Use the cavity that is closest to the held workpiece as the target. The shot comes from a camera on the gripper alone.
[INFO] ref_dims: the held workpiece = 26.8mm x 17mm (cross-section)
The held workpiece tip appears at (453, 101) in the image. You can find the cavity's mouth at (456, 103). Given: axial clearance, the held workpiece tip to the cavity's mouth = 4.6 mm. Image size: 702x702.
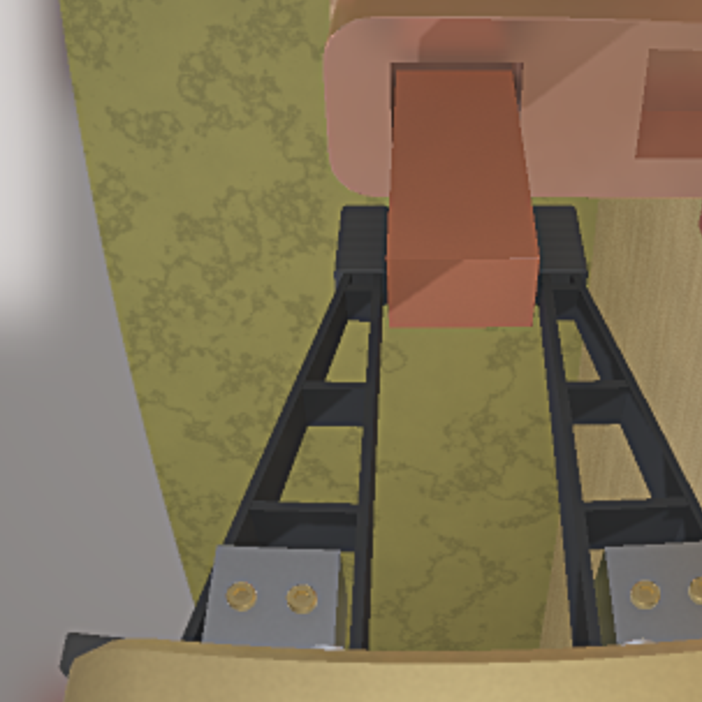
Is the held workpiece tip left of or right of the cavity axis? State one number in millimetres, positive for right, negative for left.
-1

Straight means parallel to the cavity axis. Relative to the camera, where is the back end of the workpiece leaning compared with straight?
Away from the camera

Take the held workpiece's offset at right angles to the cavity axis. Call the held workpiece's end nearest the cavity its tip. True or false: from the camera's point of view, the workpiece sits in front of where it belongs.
True

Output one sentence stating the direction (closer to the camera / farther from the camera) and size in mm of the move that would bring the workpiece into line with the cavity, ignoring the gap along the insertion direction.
Move it 3 mm farther from the camera.

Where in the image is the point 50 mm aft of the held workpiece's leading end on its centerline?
(459, 237)

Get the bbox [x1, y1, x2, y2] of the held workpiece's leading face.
[396, 70, 512, 131]

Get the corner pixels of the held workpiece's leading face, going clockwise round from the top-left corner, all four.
(396, 70), (512, 70), (508, 131), (397, 131)

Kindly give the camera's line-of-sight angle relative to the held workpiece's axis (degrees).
31.7 deg

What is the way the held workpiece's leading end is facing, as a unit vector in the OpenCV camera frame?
[0.00, -0.63, 0.78]

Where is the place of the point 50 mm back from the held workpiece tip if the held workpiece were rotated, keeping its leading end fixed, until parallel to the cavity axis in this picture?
(459, 223)

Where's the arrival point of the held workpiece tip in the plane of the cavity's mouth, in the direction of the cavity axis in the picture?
(453, 92)

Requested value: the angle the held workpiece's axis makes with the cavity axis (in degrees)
3.9 deg
